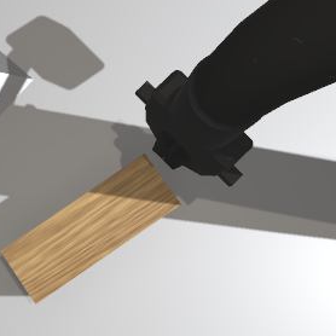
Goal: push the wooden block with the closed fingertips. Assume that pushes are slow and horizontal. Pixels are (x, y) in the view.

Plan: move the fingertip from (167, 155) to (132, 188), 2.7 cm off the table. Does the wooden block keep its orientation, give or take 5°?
Yes.
